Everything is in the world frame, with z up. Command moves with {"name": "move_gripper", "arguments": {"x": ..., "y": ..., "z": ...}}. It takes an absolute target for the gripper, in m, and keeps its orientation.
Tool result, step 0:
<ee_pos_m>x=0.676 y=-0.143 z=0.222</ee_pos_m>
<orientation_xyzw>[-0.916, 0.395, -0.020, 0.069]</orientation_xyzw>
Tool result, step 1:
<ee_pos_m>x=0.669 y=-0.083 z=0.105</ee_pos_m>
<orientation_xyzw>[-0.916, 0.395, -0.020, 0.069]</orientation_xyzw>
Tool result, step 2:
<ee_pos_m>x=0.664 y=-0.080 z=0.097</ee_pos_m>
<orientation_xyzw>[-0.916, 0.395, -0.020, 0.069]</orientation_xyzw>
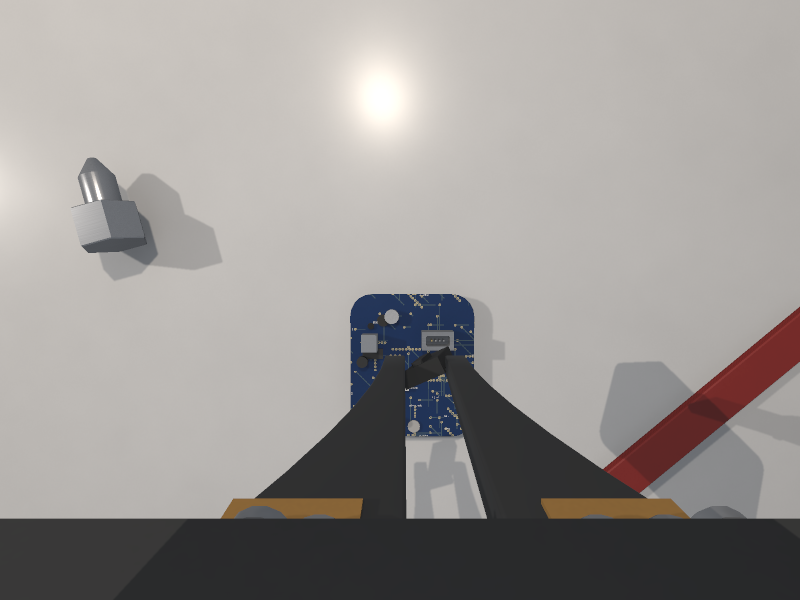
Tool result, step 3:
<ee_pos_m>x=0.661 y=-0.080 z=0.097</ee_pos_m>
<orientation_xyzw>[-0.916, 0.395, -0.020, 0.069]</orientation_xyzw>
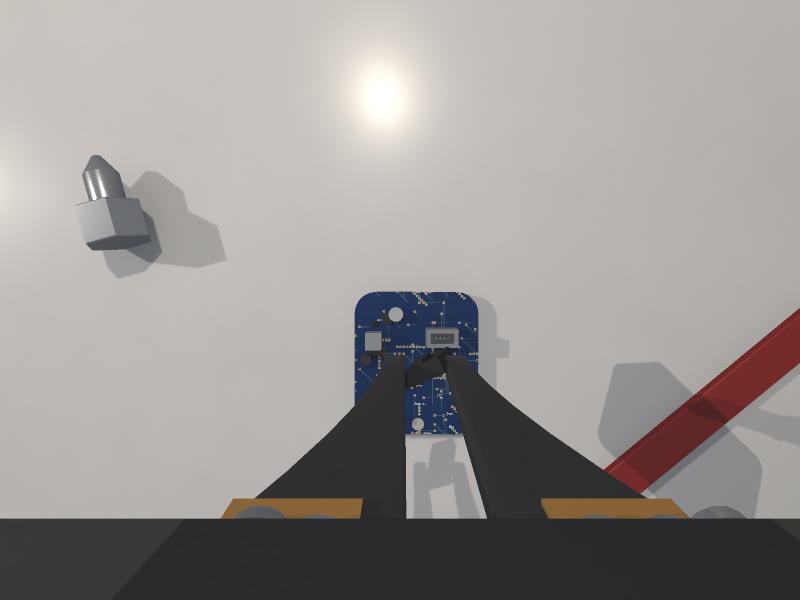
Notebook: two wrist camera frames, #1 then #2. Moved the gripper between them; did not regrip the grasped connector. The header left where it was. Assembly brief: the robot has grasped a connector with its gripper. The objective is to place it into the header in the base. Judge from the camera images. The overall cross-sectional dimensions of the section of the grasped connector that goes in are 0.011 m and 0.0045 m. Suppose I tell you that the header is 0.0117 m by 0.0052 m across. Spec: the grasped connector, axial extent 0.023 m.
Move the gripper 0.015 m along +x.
{"name": "move_gripper", "arguments": {"x": 0.676, "y": -0.080, "z": 0.097}}

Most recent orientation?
[-0.916, 0.395, -0.020, 0.069]
